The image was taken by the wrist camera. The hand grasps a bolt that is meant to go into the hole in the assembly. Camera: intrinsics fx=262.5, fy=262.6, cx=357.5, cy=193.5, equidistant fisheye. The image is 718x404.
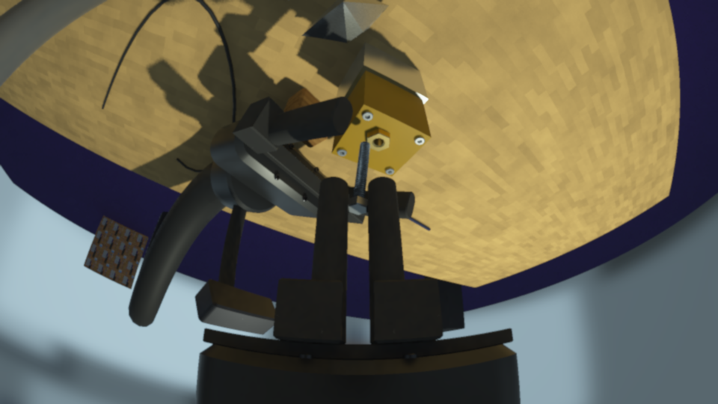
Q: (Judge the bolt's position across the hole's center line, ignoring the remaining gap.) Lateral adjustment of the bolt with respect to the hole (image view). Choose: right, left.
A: Right
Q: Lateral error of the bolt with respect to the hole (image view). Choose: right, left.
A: Left
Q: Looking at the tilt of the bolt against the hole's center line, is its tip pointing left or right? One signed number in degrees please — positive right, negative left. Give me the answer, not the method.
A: 3
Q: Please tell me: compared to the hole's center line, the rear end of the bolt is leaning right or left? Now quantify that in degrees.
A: 3° left
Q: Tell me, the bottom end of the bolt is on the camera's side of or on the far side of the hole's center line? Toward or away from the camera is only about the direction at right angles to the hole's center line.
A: Camera's side
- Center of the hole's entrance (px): (378, 142)
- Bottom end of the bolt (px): (365, 144)
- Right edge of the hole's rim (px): (383, 142)
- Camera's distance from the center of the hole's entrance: 16.3 cm
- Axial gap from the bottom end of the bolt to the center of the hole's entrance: 9.2 mm
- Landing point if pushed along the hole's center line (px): (365, 134)
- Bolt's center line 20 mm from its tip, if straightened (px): (364, 170)
